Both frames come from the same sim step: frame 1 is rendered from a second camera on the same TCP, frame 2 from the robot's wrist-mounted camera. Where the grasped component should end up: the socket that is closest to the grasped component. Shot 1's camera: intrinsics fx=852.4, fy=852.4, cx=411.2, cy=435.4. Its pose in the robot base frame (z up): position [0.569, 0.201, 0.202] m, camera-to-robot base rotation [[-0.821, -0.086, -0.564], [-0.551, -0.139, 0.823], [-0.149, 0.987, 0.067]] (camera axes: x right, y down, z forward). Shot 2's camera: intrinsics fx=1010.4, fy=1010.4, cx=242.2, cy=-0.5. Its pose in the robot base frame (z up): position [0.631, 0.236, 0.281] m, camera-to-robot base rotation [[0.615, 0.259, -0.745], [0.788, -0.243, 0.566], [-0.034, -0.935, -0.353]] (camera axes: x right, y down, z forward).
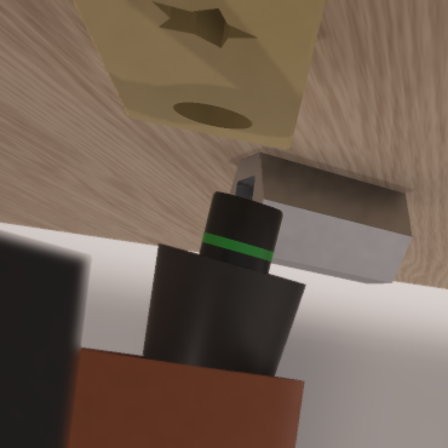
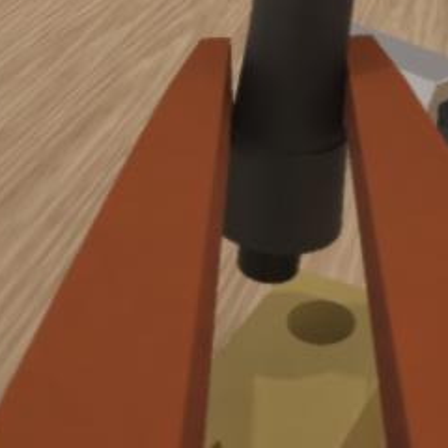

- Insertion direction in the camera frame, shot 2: [0.03, 0.93, 0.35]
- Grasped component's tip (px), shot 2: (267, 266)
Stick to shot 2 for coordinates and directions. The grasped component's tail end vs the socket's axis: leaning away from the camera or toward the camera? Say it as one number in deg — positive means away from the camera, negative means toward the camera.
3
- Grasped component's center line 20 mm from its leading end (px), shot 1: (217, 331)
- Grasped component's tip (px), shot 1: (249, 201)
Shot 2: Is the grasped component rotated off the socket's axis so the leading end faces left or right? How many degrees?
Left, 8 deg
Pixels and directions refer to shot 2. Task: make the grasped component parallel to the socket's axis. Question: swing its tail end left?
Yes
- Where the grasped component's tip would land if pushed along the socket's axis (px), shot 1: (260, 116)
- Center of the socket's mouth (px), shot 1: (213, 116)
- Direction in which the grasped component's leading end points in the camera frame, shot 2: [-0.11, 0.94, 0.32]
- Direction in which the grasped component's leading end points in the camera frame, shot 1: [0.27, -0.95, -0.15]
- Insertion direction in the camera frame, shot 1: [0.15, -0.99, -0.07]
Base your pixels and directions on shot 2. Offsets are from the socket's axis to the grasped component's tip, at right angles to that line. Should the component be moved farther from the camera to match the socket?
Yes
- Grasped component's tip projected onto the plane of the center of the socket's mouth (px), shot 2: (269, 328)
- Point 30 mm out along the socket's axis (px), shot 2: (319, 169)
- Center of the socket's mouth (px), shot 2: (321, 321)
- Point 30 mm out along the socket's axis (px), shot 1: (187, 311)
